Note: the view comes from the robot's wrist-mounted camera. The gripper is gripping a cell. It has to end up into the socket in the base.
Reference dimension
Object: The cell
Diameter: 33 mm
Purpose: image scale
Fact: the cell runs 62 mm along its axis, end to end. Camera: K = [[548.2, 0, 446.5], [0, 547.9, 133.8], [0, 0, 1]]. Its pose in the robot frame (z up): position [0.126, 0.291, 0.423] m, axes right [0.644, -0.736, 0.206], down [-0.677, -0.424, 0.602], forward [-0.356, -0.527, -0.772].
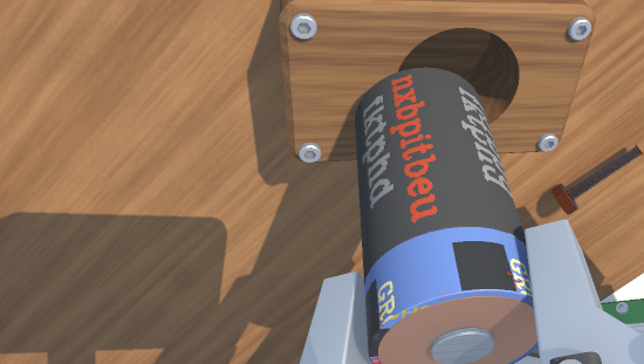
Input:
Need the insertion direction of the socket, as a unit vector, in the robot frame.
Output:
[0.00, 0.00, -1.00]

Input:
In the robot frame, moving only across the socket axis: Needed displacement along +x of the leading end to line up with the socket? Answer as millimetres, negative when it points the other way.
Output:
12

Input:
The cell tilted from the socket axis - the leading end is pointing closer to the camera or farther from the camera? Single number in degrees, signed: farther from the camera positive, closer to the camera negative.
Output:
-4

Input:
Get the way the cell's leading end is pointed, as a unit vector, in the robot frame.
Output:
[0.09, 0.02, -1.00]

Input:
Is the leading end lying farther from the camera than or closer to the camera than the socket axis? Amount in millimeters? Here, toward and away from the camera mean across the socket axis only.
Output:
Farther, 3 mm

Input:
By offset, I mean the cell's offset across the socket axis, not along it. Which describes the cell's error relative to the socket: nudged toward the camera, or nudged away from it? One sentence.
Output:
It's nudged away from the camera.

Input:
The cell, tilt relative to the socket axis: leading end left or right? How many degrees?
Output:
Right, 4°
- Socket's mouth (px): (457, 86)
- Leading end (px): (419, 119)
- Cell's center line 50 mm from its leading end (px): (451, 288)
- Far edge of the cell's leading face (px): (435, 160)
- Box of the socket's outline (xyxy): [394, 28, 519, 136]
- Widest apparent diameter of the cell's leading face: 128 px
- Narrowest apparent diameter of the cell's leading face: 96 px
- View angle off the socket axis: 35°
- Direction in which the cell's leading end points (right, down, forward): [-0.16, -0.67, 0.72]
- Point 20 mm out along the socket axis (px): (476, 132)
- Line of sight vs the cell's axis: 41°
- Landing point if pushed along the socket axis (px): (416, 109)
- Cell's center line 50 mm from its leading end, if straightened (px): (463, 273)
